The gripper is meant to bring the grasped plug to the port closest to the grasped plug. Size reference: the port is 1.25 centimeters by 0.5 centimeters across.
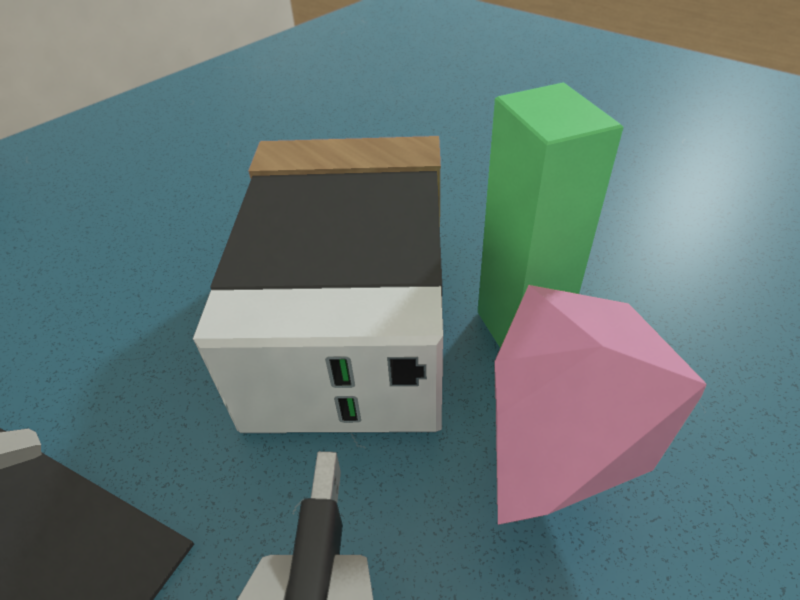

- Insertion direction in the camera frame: [0.02, -0.71, 0.70]
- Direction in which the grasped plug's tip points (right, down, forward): [0.04, -0.77, 0.64]

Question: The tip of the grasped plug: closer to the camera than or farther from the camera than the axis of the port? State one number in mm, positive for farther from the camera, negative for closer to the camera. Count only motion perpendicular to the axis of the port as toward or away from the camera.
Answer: 0.0

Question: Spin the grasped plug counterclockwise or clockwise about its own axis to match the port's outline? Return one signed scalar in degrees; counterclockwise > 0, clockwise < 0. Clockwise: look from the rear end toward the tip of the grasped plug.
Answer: 2

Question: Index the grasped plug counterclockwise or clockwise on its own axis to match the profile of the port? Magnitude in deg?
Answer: Counterclockwise, 2 degrees
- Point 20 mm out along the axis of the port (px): (332, 436)

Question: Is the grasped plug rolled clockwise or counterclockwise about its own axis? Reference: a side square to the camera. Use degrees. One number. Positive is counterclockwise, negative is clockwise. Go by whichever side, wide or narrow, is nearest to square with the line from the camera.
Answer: 9
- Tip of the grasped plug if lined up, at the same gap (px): (329, 462)
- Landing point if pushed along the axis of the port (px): (340, 372)

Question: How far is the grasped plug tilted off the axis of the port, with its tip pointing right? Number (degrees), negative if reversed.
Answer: 1
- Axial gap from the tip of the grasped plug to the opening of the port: 27.1 mm

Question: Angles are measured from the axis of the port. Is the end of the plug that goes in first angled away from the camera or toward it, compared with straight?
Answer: toward
